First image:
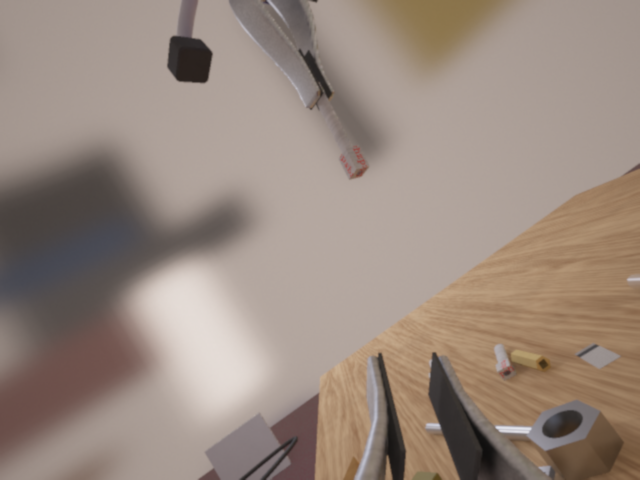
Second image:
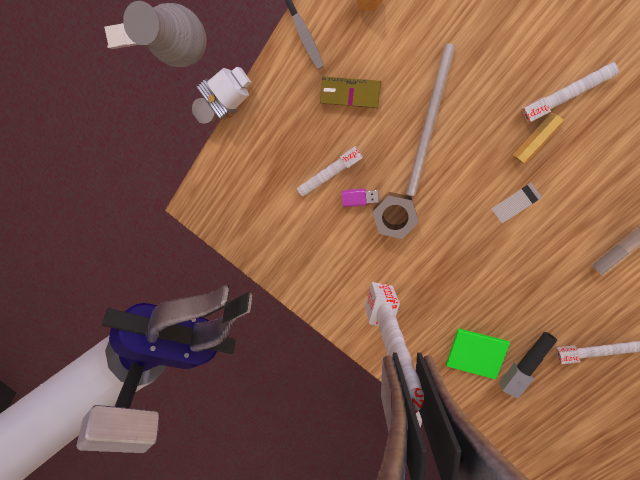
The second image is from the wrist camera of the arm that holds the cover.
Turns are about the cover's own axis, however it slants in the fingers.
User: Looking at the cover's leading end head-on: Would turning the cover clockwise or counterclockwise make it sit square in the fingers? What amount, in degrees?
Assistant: 13° clockwise

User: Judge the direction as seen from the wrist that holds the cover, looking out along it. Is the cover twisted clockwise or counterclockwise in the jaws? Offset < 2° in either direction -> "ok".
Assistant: clockwise

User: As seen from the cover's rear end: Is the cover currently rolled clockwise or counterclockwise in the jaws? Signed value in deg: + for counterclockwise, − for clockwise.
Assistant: -13
